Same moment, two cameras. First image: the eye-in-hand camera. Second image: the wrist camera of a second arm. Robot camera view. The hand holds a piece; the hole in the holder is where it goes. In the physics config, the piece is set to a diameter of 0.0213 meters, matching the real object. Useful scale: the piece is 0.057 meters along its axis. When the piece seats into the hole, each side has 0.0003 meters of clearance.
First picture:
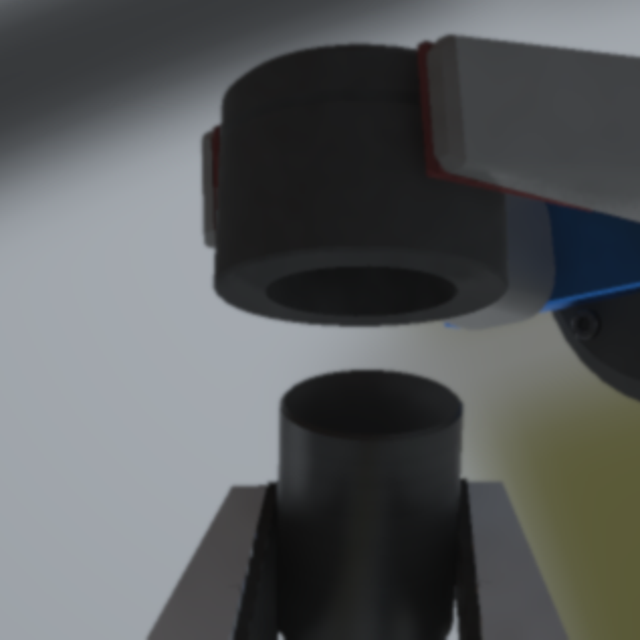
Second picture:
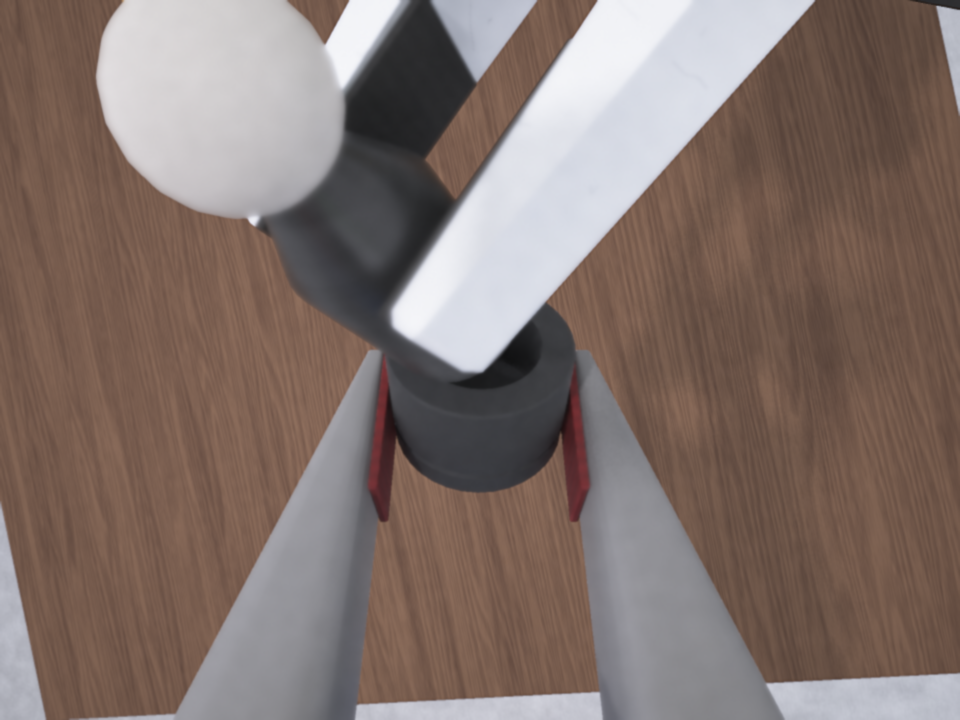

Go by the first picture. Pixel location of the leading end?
[371, 399]
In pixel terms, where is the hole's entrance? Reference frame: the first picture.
[361, 293]
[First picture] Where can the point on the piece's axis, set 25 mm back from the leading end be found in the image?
[365, 598]
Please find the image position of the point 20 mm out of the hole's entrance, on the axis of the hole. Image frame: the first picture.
[361, 472]
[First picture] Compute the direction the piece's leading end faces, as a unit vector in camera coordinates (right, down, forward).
[0.04, -0.98, -0.18]
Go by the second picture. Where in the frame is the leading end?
[455, 317]
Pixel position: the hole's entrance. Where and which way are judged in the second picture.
[480, 341]
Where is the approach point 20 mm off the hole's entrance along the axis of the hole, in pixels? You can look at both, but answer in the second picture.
[483, 248]
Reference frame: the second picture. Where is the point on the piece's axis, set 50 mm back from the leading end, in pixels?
[202, 77]
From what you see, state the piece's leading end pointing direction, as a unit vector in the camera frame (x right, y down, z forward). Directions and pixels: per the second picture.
[0.38, 0.33, 0.86]
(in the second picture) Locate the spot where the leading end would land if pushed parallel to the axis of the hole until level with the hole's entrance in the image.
[456, 365]
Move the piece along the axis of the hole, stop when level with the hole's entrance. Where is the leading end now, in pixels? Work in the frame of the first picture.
[371, 308]
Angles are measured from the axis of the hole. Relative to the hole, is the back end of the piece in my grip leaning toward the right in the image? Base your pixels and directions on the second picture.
No
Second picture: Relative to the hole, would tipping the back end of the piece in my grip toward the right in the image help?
Yes
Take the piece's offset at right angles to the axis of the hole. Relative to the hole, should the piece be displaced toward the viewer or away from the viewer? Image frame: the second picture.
Away from the viewer
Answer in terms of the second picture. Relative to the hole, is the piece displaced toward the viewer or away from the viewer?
Toward the viewer
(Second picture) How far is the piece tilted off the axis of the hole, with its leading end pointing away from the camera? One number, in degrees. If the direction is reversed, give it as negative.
22
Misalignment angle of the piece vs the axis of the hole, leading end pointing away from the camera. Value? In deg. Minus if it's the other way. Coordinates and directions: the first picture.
-32
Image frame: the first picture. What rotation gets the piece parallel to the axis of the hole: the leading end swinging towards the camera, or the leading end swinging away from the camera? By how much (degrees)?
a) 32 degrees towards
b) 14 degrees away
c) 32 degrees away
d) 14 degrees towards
c
